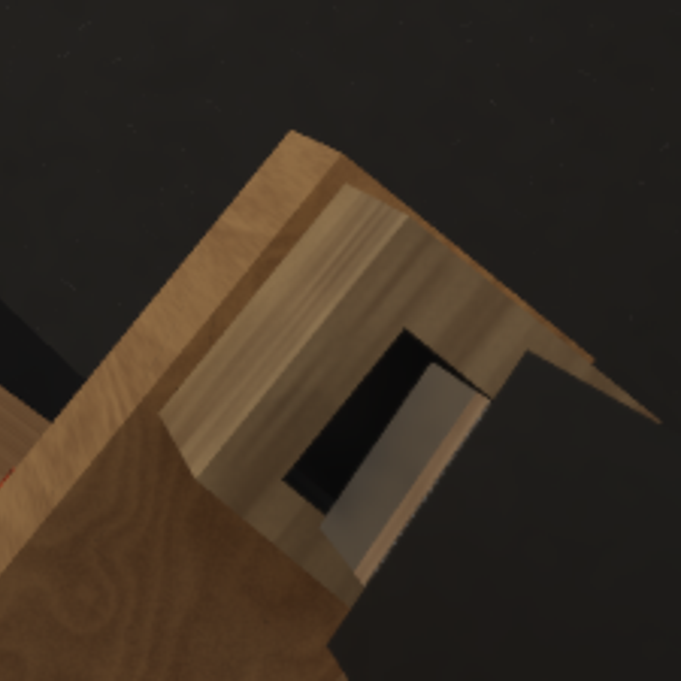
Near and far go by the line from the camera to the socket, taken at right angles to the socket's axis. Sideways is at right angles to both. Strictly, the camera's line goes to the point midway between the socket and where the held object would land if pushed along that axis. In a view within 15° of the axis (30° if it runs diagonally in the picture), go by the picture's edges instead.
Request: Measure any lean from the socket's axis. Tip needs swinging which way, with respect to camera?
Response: Toward the camera.

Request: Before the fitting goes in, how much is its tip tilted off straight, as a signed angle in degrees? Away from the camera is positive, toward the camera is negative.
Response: +3°

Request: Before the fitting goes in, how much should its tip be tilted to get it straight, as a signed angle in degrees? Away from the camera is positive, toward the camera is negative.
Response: -3°

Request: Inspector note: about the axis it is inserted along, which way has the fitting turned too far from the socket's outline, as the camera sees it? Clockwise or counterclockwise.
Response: counterclockwise

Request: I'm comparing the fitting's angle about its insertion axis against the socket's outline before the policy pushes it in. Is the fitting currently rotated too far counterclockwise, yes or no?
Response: Yes.

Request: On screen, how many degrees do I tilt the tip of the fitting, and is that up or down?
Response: 2°, up

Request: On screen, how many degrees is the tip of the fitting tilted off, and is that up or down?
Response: 2°, down
